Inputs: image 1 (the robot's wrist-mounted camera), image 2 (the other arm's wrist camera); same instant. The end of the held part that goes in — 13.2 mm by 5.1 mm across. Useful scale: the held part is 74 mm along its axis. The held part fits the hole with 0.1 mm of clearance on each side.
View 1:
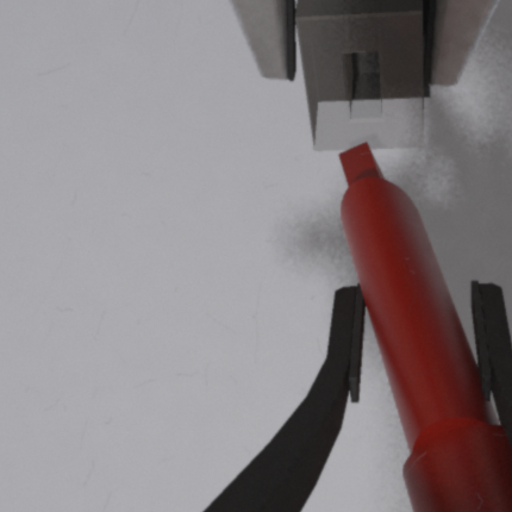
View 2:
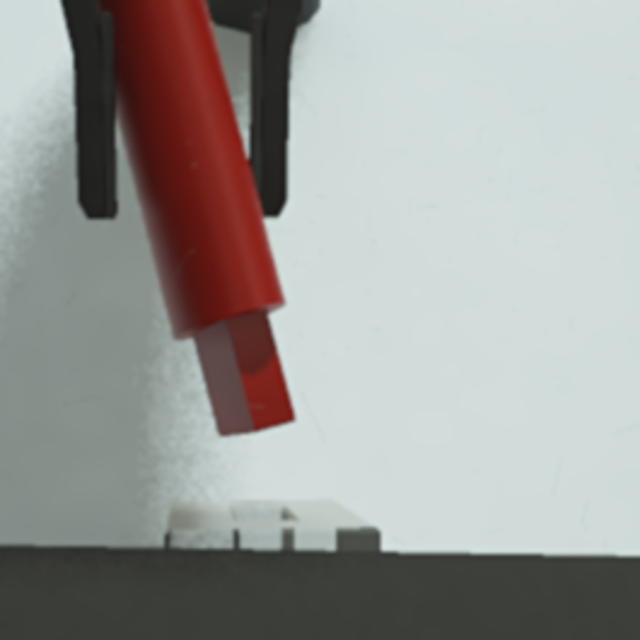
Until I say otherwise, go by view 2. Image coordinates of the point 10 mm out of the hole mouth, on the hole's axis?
(260, 414)
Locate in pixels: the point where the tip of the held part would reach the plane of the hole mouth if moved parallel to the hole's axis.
(257, 502)
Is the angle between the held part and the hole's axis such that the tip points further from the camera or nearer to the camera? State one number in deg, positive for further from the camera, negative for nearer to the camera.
1.3
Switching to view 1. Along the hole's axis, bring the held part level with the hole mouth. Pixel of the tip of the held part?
(366, 139)
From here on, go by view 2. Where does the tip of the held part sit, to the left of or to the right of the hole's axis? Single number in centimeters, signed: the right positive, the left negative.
-0.1
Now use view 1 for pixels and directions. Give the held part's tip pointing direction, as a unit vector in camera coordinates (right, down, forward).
[-0.21, -0.74, 0.64]
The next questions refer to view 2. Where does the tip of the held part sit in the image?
(256, 430)
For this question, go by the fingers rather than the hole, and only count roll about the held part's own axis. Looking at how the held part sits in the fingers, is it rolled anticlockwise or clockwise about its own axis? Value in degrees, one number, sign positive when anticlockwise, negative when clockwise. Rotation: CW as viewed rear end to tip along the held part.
16.1
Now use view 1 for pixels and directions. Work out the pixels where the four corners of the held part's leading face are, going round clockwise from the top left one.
(338, 153), (366, 141), (390, 190), (364, 201)
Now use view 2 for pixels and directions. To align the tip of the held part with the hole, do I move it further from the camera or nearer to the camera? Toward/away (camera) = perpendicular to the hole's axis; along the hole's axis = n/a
nearer
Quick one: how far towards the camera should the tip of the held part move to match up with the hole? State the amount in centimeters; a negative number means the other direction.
1.1
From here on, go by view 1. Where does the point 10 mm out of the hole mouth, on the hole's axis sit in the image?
(362, 129)
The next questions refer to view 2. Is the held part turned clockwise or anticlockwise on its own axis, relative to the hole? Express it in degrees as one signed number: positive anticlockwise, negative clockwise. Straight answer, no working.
16.0
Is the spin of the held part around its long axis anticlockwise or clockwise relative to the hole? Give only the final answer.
anticlockwise
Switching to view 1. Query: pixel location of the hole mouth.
(364, 88)
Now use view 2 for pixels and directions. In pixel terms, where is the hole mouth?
(261, 512)
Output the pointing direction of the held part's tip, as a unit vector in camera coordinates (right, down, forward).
[0.26, 0.96, -0.07]
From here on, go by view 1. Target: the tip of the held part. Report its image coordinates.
(365, 172)
